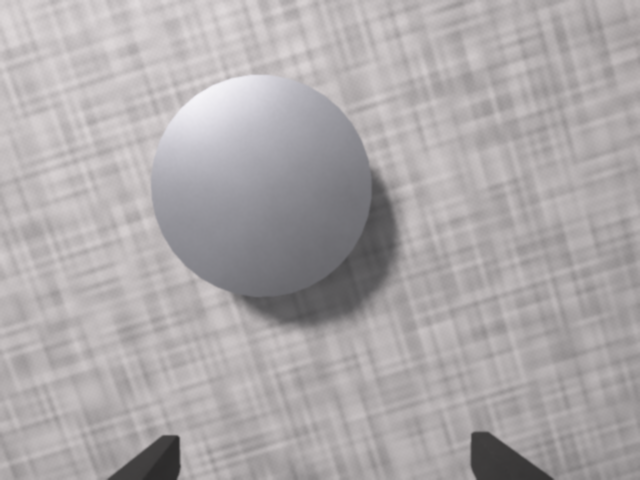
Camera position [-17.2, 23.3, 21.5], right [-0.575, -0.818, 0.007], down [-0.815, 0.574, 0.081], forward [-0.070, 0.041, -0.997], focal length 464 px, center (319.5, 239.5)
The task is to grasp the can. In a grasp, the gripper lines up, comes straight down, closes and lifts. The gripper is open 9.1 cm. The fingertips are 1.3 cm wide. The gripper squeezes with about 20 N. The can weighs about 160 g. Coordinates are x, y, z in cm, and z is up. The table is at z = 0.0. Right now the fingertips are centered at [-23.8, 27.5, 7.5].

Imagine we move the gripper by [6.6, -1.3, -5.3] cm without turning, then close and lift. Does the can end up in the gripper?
Yes
